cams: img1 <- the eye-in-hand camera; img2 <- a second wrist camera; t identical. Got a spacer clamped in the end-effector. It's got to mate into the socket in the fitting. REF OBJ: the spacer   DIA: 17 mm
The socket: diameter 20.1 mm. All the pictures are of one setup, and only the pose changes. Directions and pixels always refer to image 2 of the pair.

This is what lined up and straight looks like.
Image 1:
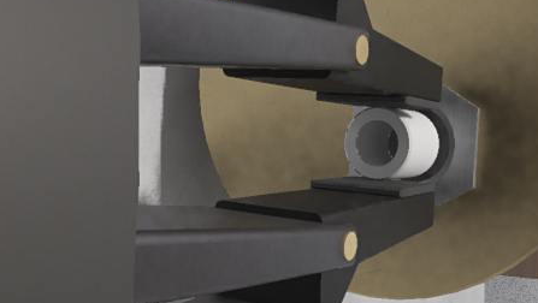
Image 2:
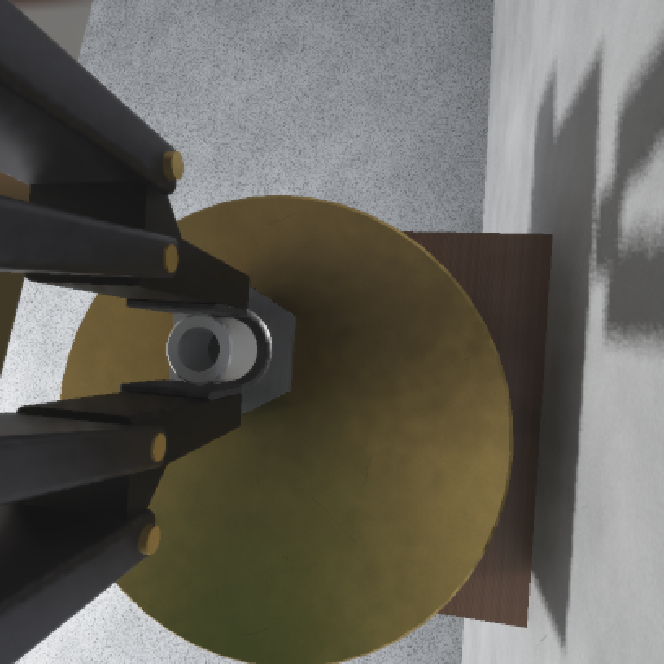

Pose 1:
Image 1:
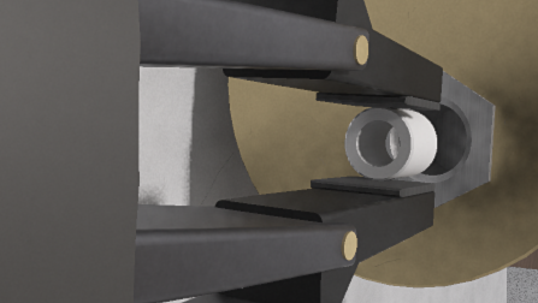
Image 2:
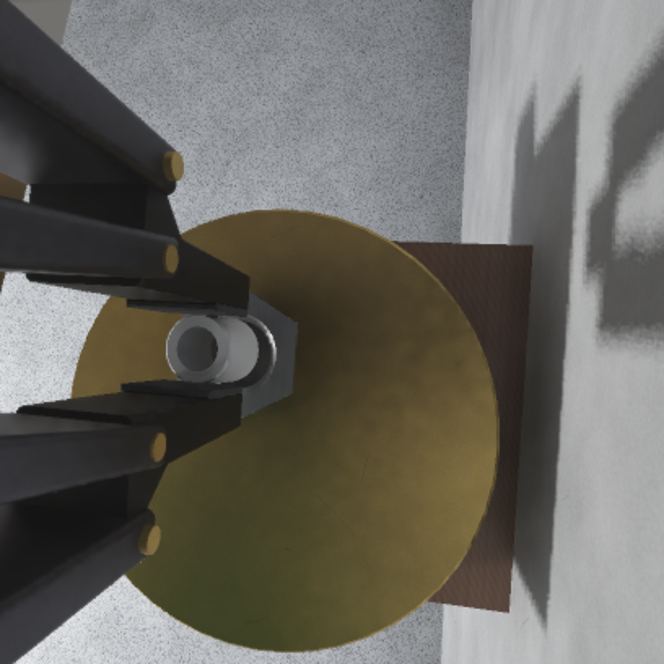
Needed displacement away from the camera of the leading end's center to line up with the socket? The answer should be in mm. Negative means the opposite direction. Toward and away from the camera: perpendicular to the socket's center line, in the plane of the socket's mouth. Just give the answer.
1.9
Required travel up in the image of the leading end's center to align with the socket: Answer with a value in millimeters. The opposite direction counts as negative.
-1.2
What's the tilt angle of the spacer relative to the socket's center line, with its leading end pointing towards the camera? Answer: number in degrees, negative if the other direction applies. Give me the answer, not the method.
5.0
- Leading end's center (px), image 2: [228, 349]
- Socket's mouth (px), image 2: [235, 354]
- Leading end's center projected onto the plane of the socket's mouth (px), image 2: [241, 349]
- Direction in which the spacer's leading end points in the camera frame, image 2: [0.27, 0.02, 0.96]
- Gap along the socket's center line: 12.3 mm

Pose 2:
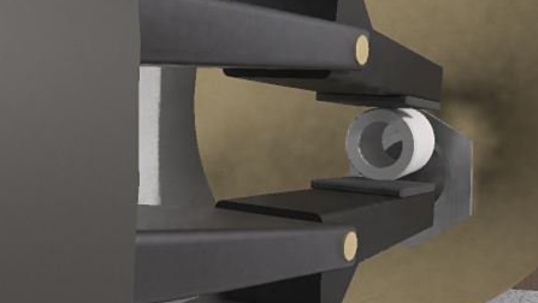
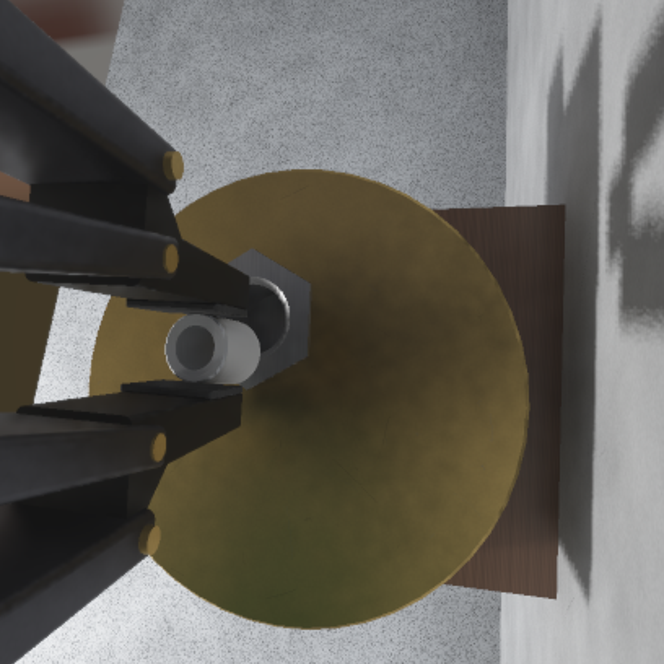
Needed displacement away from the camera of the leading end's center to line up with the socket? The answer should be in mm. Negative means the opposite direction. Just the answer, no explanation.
-0.1
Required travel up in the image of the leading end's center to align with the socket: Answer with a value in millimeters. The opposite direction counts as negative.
9.9
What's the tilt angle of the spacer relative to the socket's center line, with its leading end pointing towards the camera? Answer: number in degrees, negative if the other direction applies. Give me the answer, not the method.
4.3
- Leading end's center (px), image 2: [231, 352]
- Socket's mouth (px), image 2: [249, 318]
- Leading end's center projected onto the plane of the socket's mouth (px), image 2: [244, 353]
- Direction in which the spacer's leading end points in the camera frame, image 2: [0.34, 0.08, 0.94]
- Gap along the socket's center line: 9.3 mm
